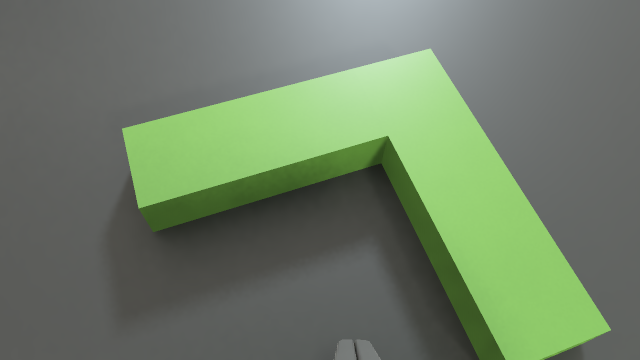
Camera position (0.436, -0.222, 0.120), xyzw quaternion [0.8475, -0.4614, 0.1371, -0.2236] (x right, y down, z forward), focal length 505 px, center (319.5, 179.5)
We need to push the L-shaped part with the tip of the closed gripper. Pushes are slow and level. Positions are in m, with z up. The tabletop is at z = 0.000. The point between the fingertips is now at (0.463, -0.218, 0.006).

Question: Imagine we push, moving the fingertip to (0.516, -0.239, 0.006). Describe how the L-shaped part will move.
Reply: It slides, and turns counterclockwise by about 30° (seen from above).
